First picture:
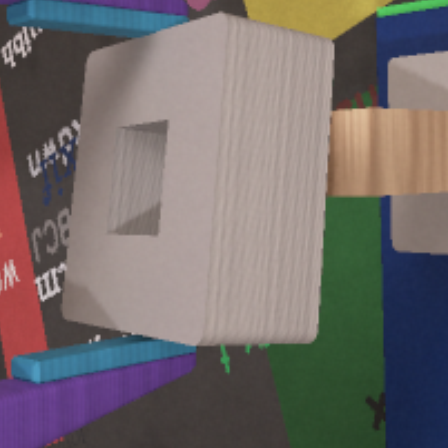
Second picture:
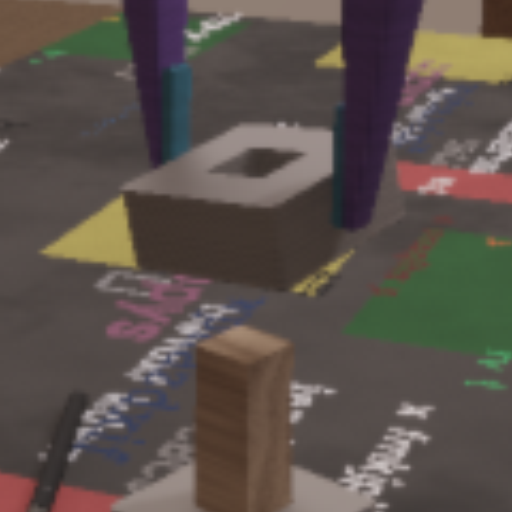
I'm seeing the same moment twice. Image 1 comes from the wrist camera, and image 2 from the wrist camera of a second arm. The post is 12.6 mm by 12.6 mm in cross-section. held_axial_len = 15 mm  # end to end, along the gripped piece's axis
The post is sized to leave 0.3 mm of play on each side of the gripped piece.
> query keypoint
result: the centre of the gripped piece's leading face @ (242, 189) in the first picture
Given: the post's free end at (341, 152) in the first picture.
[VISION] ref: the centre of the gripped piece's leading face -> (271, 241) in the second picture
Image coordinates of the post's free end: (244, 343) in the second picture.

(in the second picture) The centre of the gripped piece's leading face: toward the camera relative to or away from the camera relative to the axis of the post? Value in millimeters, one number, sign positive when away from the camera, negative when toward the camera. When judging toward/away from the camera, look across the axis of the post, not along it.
-1.8
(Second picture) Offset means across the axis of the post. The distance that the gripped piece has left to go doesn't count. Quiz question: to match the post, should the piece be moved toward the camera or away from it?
Away from it
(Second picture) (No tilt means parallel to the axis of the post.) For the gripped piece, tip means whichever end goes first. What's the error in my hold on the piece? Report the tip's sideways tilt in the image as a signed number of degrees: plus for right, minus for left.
10°
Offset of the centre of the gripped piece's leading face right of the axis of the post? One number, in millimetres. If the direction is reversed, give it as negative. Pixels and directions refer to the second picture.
+4.6
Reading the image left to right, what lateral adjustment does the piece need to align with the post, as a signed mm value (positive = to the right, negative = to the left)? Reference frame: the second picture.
-4.6 mm
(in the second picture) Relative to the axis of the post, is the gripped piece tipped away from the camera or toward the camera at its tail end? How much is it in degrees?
1 degree toward
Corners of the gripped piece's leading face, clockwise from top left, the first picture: (184, 71), (337, 36), (319, 344), (163, 318)
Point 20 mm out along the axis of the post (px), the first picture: (235, 153)
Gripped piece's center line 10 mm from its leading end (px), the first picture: (173, 182)
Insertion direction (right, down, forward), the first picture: [0.67, 0.03, 0.74]
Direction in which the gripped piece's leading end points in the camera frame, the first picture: [0.76, 0.14, 0.64]
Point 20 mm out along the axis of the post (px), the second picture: (245, 239)
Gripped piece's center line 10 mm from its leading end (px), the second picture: (262, 188)
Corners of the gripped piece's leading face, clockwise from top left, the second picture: (132, 268), (257, 196), (409, 214), (287, 293)
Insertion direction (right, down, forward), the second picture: [-0.01, 0.99, 0.17]
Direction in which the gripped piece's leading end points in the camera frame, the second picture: [0.17, 0.97, 0.18]
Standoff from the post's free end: 20.3 mm
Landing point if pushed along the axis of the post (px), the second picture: (270, 348)
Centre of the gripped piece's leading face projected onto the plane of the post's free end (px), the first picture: (350, 184)
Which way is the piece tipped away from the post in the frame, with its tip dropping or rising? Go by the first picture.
dropping
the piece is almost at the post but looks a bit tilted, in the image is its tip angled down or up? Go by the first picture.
its tip is angled down.
